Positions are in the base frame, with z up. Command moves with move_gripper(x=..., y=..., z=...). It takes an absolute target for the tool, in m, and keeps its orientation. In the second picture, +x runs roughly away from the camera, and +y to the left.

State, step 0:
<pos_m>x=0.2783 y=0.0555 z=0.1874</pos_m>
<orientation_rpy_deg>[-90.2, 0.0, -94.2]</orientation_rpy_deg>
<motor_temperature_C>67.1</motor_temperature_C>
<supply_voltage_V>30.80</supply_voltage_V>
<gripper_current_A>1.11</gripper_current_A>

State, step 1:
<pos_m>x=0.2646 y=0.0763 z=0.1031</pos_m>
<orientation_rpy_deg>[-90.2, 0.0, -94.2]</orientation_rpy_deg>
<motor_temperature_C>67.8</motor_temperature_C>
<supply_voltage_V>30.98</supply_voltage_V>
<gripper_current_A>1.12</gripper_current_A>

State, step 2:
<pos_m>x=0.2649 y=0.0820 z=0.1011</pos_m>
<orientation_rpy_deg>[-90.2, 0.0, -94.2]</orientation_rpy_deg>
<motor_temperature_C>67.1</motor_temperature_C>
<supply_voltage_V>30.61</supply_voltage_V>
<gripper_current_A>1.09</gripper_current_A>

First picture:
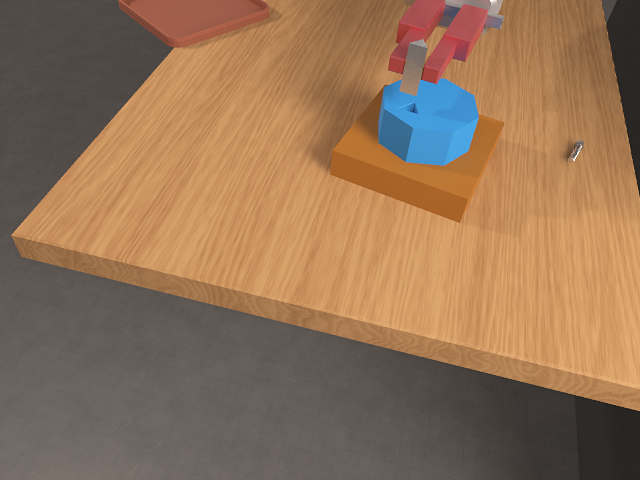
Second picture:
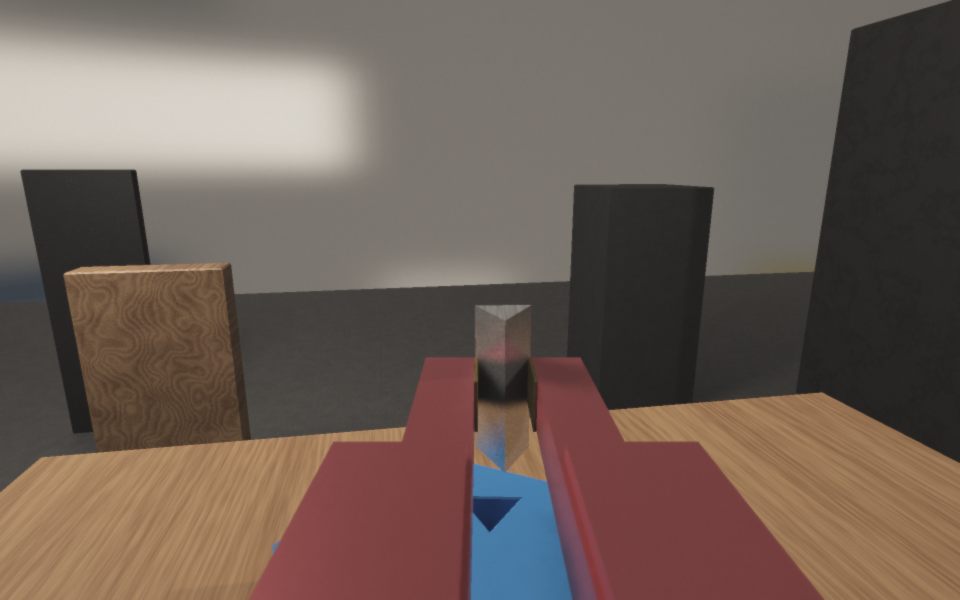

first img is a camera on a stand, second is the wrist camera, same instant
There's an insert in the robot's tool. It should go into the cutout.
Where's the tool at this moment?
x=0.2649 y=0.0820 z=0.1011

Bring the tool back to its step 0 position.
move_gripper(x=0.2783, y=0.0555, z=0.1874)

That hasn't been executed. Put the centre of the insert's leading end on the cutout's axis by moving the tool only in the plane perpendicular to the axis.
move_gripper(x=0.2639, y=0.0856, z=0.1011)

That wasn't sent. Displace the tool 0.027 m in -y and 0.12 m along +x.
move_gripper(x=0.3849, y=0.0550, z=0.1011)
